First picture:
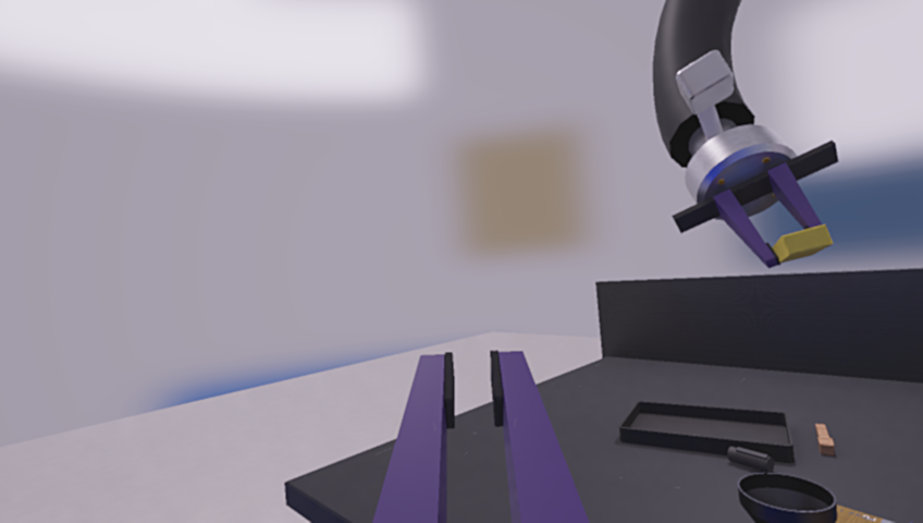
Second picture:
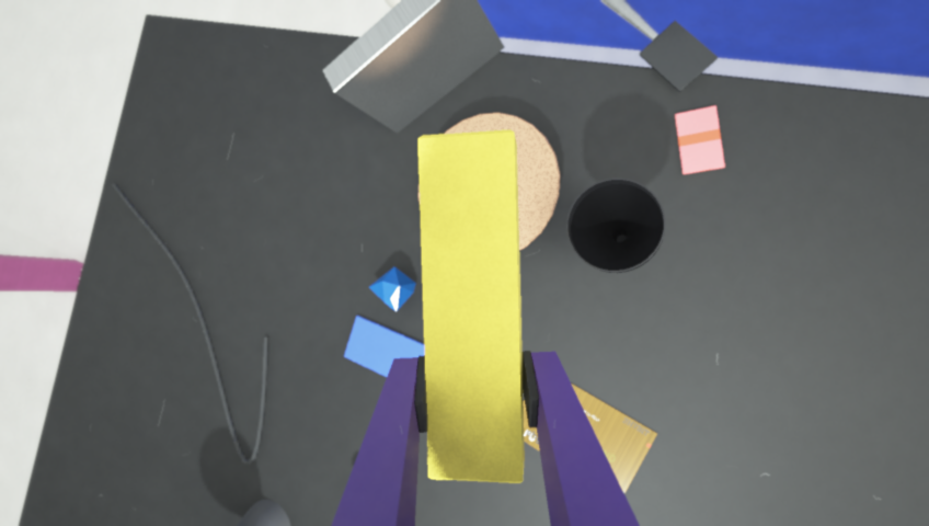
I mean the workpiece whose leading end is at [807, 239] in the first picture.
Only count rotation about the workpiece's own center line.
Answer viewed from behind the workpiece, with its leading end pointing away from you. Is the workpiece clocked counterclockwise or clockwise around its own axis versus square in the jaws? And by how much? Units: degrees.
9° counterclockwise
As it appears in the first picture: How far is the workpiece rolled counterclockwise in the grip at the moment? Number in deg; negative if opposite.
-9
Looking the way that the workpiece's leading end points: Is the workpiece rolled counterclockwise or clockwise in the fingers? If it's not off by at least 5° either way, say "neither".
counterclockwise
